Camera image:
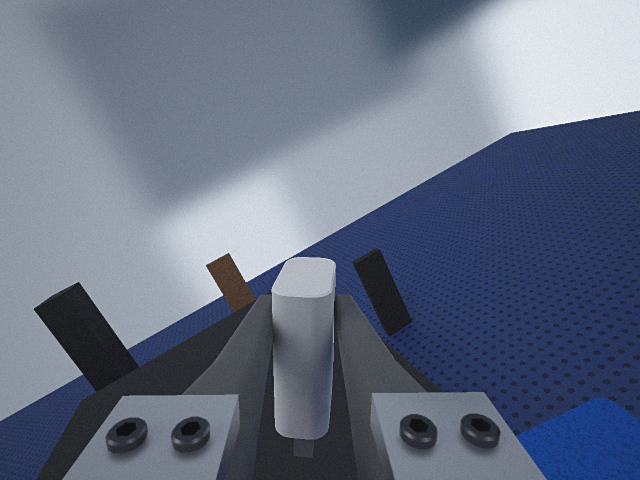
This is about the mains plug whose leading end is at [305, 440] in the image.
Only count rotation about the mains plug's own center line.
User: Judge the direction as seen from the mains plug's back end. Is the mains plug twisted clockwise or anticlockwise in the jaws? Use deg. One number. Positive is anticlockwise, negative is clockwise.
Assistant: -7

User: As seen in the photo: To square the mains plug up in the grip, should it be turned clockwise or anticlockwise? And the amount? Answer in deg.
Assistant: anticlockwise, 7°

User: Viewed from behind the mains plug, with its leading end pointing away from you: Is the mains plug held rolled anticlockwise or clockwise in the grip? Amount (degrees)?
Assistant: clockwise, 7°

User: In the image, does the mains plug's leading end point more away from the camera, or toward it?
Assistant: away

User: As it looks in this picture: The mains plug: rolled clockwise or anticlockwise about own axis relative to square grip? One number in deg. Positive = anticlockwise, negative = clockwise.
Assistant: -7
